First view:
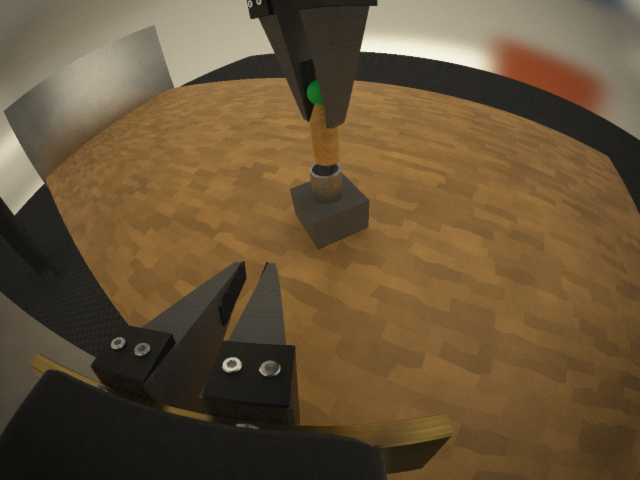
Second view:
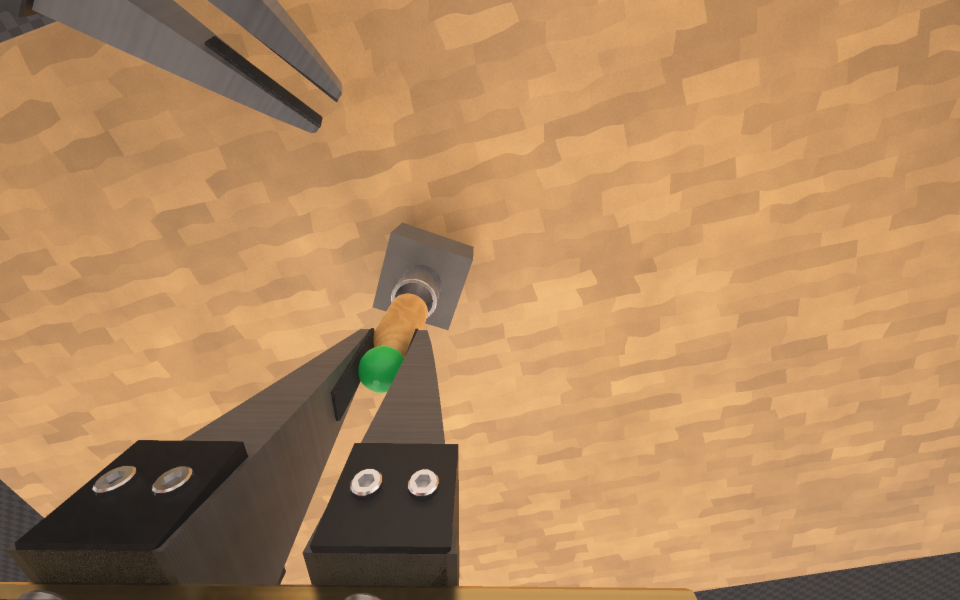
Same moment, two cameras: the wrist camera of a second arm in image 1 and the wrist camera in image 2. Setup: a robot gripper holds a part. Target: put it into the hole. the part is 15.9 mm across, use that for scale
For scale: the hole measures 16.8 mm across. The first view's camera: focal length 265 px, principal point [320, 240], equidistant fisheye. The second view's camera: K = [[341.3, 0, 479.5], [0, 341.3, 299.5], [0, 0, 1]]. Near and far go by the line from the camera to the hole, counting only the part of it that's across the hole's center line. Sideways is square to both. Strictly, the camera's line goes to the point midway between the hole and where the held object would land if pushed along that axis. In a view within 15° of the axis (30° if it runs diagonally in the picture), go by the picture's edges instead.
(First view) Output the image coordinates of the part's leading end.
[327, 159]
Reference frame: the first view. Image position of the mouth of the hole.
[325, 168]
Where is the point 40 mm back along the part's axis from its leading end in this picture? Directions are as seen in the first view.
[320, 98]
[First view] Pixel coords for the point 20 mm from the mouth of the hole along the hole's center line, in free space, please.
[322, 140]
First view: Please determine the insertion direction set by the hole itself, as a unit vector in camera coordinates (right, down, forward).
[0.10, 0.65, 0.75]
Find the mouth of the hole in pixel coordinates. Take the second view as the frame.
[413, 300]
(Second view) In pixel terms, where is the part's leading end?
[409, 310]
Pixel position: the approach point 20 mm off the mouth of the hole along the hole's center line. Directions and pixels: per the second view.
[404, 320]
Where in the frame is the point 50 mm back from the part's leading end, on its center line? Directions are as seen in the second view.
[376, 382]
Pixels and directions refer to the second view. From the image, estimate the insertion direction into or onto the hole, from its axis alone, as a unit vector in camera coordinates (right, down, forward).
[0.00, -0.39, 0.92]
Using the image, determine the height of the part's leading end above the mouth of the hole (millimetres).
6 mm
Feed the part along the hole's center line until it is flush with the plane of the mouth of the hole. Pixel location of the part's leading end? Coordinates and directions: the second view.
[412, 304]
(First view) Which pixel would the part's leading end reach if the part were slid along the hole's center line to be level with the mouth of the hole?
[328, 167]
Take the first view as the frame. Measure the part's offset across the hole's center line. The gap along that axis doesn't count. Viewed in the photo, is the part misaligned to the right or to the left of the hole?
Right
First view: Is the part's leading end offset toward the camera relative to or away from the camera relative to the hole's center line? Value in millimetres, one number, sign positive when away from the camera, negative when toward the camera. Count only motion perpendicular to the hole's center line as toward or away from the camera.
1
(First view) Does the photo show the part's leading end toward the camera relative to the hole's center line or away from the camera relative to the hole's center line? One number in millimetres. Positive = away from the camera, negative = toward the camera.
1
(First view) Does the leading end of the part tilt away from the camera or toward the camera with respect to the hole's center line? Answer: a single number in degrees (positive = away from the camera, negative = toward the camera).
0
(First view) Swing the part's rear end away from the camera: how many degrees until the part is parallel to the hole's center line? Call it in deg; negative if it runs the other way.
0
